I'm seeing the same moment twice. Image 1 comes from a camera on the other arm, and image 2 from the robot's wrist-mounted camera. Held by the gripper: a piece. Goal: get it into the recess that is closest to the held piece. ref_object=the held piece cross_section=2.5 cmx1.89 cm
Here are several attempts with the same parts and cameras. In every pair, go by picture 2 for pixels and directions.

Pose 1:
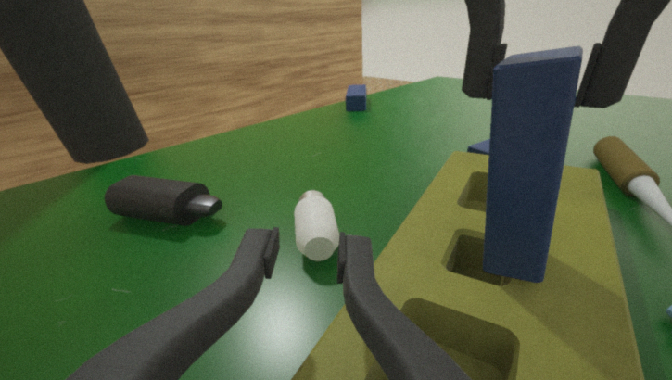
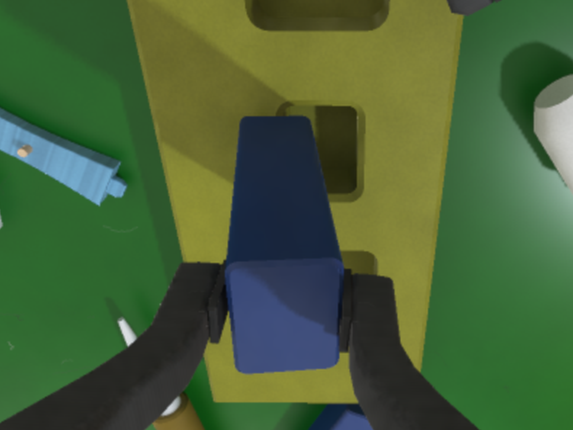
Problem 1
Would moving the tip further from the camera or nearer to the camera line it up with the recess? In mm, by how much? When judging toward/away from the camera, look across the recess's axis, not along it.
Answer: Nearer, 3.3 mm
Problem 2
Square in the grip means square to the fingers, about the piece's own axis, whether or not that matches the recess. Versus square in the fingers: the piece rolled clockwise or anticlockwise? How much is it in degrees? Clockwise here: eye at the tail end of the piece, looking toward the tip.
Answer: Anticlockwise, 2°
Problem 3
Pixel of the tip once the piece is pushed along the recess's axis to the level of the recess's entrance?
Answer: (277,156)
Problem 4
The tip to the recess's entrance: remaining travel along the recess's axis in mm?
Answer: 1.8 mm

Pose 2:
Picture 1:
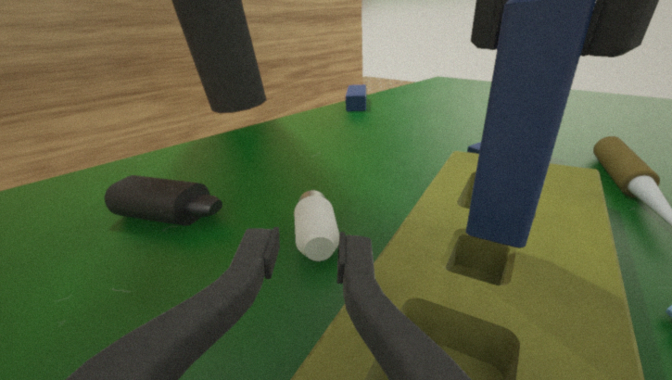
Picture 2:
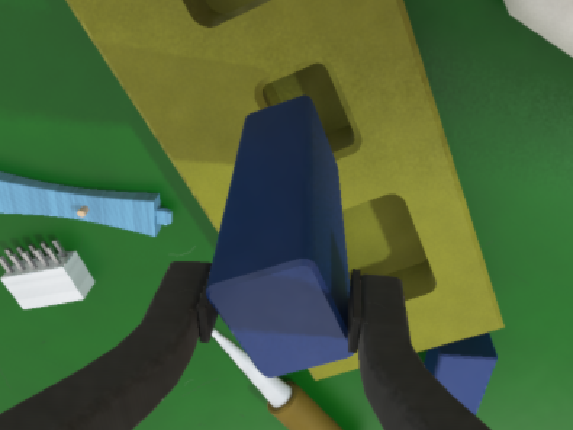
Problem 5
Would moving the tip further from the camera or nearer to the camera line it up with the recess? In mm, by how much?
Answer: Nearer, 3.2 mm
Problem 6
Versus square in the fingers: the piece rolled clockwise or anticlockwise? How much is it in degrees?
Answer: Anticlockwise, 23°
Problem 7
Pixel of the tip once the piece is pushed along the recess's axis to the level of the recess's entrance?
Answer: (297,126)
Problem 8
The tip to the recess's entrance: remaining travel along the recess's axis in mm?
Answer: 13.4 mm

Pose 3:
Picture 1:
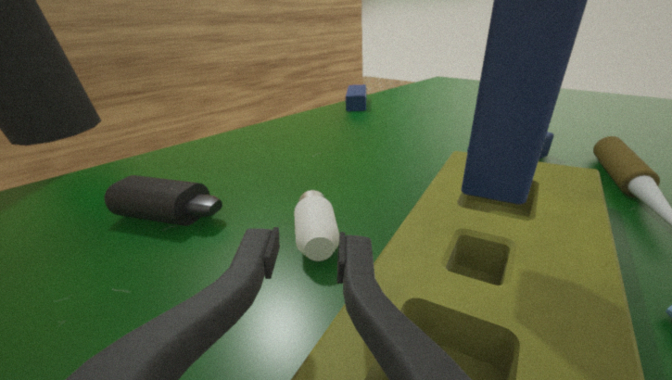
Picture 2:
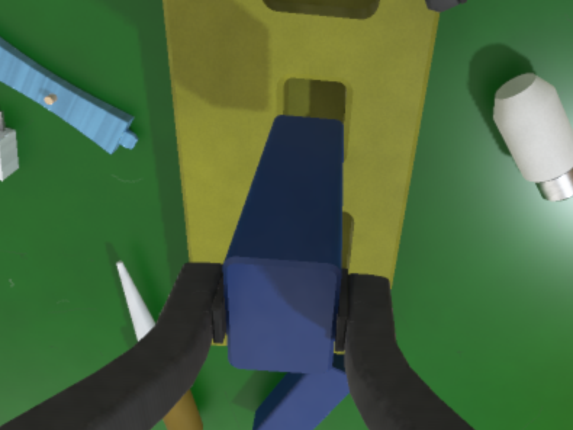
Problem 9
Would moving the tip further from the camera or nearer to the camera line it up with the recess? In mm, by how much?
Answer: 0.0 mm
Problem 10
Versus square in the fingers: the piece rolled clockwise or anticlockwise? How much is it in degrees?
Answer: 0°
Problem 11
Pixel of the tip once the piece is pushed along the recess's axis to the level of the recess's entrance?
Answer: (313,122)
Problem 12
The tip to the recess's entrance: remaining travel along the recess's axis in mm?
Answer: 30.2 mm

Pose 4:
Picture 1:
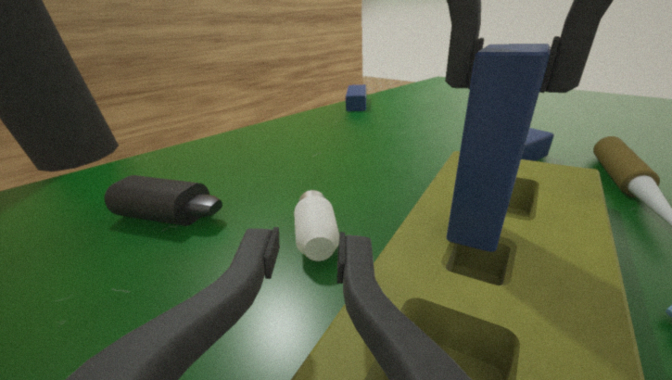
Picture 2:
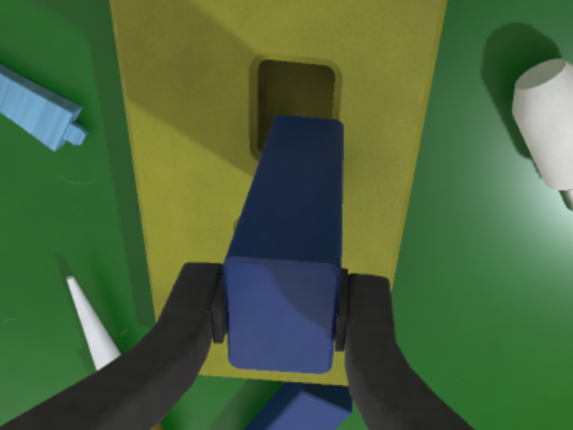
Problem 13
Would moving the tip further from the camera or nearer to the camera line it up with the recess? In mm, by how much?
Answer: Nearer, 11.0 mm
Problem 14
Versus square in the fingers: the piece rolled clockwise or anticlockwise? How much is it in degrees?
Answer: 0°
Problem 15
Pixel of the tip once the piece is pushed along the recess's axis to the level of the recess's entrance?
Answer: (307,157)
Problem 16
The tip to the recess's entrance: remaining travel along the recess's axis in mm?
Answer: 2.0 mm
